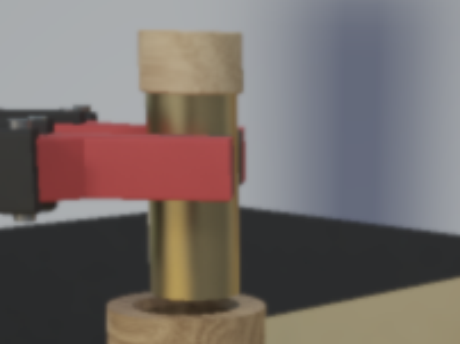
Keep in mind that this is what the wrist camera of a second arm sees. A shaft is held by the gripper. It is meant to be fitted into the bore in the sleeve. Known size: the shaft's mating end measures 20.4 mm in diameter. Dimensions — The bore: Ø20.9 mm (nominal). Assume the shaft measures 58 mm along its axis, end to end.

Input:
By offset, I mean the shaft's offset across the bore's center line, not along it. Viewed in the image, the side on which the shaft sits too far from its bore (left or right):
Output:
Right
